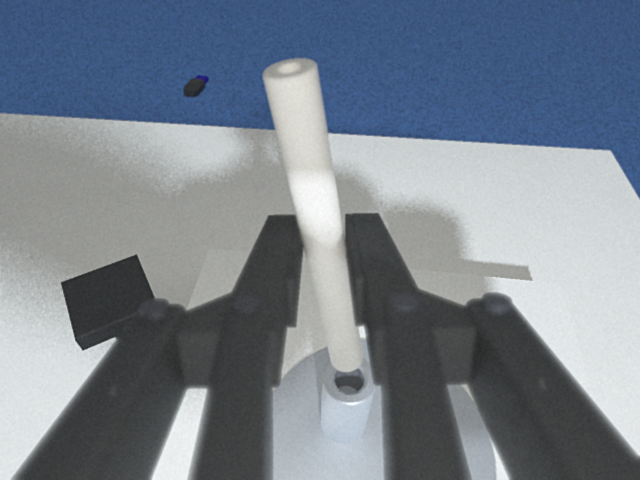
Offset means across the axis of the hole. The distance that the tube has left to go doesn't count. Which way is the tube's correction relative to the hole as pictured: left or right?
Right
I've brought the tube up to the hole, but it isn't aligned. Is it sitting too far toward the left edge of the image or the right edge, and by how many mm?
The left edge, 1.9 mm
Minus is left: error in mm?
-1.9 mm
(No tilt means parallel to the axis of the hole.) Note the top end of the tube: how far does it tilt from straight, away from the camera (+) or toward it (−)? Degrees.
5.5°
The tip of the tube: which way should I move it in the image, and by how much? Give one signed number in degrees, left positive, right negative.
11.1°
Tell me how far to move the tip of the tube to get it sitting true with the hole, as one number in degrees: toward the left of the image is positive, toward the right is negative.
11.1°
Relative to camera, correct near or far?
Far
